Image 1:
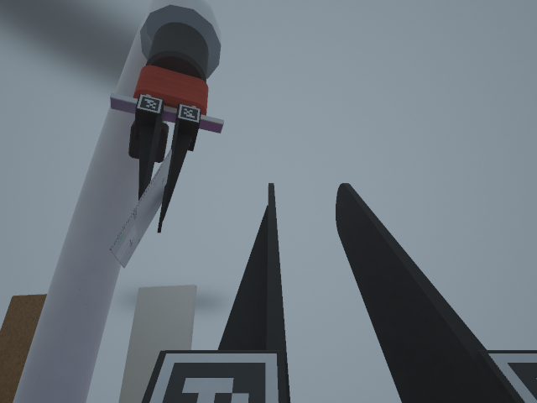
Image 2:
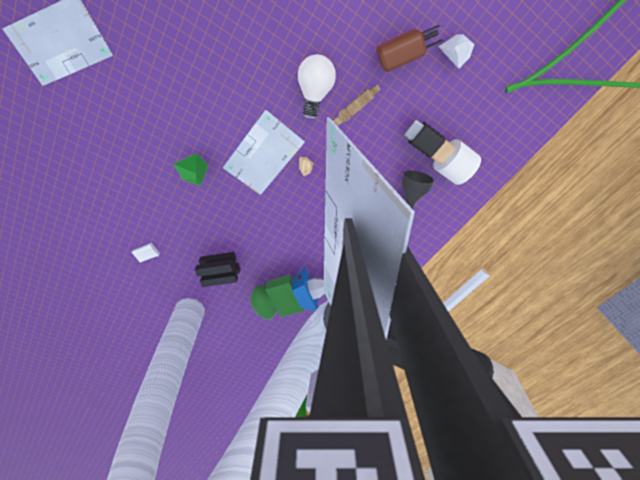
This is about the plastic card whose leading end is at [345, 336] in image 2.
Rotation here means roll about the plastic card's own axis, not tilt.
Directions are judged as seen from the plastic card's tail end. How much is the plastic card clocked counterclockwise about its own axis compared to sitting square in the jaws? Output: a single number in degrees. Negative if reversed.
19.0
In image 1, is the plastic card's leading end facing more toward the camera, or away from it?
Toward
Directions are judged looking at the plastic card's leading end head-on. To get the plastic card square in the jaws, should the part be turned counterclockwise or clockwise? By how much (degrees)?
Counterclockwise, 19.0°
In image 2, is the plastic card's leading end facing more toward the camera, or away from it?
Away
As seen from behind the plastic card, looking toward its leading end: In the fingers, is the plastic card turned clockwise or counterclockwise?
Counterclockwise
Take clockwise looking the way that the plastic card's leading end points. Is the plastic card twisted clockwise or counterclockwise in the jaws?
Counterclockwise
